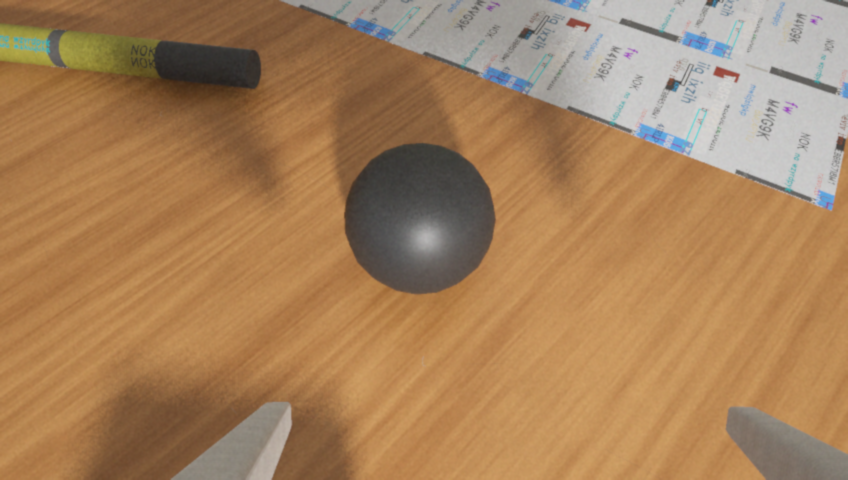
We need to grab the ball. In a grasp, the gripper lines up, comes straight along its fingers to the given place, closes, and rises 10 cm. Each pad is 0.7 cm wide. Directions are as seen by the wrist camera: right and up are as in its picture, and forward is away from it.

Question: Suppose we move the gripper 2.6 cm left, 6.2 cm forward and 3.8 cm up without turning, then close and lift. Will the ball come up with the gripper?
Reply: Yes

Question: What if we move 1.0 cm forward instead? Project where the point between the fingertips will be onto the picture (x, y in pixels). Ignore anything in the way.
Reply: (502, 404)

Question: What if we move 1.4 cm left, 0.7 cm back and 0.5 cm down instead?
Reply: (443, 454)

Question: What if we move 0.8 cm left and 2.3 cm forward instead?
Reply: (462, 387)
